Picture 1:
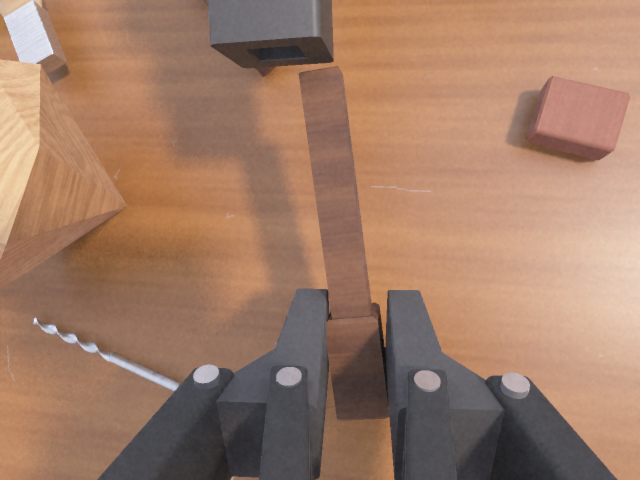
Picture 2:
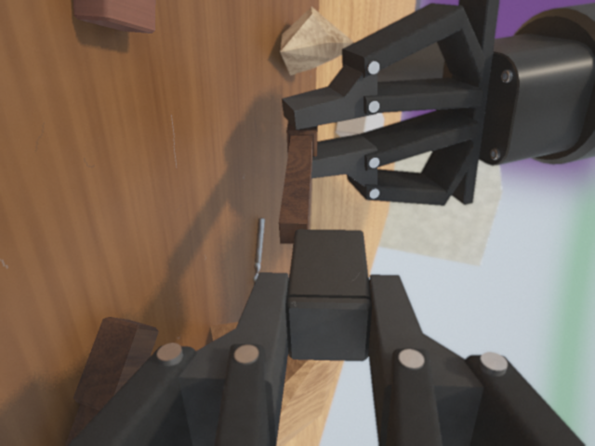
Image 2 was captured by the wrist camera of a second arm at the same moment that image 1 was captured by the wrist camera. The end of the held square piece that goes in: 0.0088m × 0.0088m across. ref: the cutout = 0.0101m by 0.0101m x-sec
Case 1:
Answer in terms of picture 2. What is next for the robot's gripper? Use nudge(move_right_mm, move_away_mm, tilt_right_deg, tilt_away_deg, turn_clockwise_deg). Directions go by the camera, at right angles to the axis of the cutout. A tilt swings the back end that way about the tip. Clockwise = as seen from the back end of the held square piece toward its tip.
nudge(11.5, 6.6, 1, 6, 1)
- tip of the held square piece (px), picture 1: [321, 72]
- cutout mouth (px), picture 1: [277, 54]
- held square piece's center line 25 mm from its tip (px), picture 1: [335, 183]
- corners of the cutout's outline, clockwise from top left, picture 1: [245, 49], [296, 46], [306, 58], [260, 61]
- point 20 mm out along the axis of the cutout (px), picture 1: [282, 153]
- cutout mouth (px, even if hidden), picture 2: [328, 257]
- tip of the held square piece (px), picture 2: [293, 233]
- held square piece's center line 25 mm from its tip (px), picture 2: [297, 187]
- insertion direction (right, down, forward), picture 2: [-0.05, 0.53, -0.84]
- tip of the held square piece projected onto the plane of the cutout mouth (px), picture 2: [292, 237]
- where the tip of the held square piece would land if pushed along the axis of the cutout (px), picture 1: [321, 64]

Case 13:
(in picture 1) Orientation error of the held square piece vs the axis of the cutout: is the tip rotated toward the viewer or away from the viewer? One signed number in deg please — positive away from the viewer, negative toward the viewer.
0

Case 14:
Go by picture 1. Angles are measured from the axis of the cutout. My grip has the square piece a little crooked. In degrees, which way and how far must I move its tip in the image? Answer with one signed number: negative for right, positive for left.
-6°

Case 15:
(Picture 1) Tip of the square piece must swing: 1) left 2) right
2
